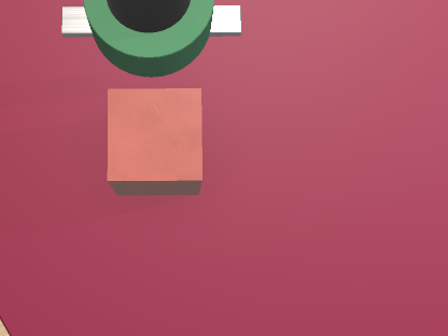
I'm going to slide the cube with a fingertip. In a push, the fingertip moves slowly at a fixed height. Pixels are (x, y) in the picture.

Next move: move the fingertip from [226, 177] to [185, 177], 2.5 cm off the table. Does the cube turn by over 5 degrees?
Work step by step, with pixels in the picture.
In the picture, it goes mostly left.
The center of mass is at [156, 145].
The push's line passes below the center of mass.
Pushing left, below the center of mass, turns it clockwise.
Answer: Yes.
